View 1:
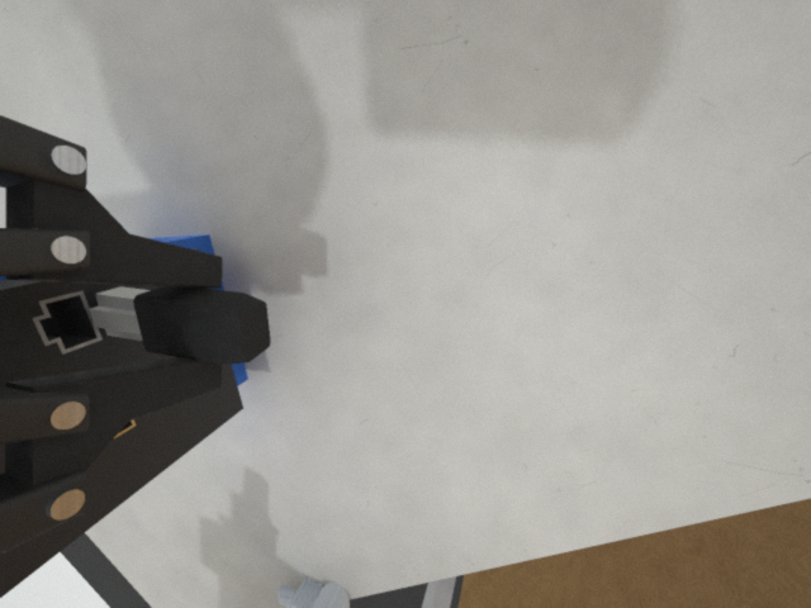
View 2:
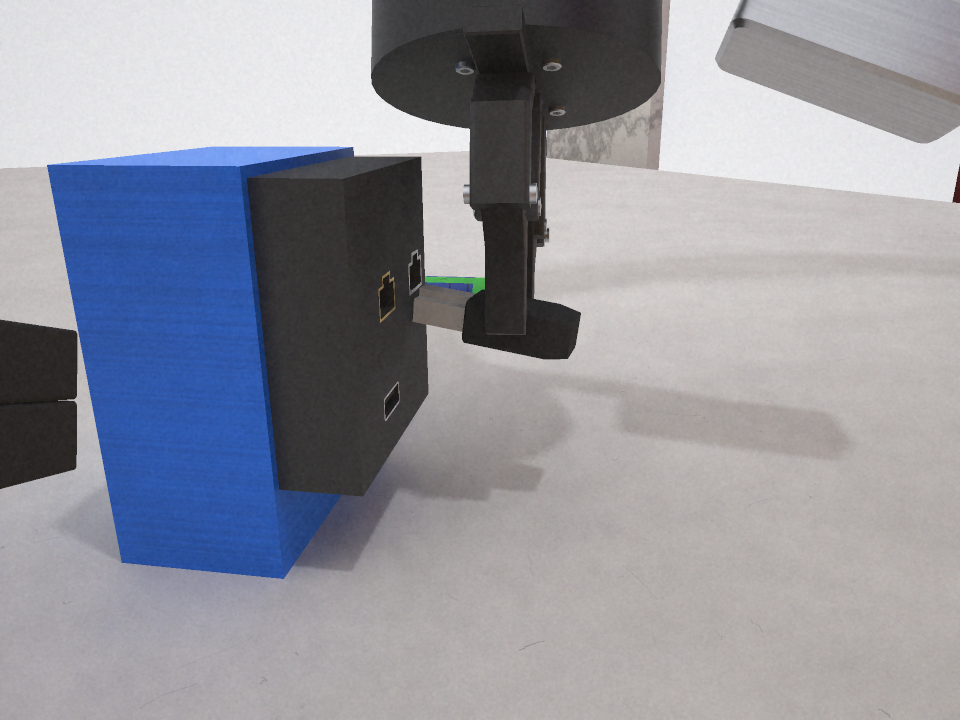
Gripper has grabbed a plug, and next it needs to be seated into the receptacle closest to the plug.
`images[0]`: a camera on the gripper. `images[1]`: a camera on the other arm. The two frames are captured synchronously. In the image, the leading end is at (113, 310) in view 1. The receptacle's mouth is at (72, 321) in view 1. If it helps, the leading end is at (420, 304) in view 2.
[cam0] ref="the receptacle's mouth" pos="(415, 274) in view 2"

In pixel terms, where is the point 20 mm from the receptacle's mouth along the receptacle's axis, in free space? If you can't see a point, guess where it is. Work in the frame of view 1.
(124, 326)

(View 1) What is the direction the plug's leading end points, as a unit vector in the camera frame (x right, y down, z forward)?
[-0.97, -0.11, 0.20]

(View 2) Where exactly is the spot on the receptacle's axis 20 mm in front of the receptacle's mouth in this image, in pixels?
(487, 277)

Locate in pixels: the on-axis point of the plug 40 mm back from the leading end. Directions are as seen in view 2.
(561, 332)

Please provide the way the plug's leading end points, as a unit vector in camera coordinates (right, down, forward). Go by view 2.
[-0.95, -0.20, 0.24]

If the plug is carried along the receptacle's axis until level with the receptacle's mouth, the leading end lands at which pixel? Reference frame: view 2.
(416, 304)

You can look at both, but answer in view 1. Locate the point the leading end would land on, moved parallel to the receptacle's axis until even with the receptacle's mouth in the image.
(110, 310)

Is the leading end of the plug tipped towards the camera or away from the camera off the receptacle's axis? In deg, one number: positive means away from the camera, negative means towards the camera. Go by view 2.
+6

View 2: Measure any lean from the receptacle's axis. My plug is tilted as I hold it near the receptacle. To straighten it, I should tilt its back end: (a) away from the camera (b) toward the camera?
a

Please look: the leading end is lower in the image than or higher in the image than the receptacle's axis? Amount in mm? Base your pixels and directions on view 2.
Lower, 8.2 mm

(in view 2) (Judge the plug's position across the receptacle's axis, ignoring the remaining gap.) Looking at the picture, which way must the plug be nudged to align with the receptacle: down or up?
Up

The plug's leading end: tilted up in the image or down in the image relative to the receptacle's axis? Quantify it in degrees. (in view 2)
Up, 8 degrees

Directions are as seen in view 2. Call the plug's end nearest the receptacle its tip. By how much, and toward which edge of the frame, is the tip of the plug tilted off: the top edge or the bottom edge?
8° toward the top edge

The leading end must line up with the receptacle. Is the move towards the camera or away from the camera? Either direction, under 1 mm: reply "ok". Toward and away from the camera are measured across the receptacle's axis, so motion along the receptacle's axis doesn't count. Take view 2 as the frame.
Towards

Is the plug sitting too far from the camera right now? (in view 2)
Yes
